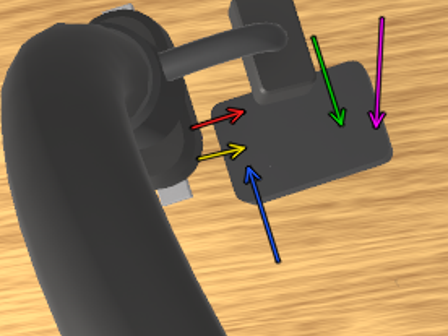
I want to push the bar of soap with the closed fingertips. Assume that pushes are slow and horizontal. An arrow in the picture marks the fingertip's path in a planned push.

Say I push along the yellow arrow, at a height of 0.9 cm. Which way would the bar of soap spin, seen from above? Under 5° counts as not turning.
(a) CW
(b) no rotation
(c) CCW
b
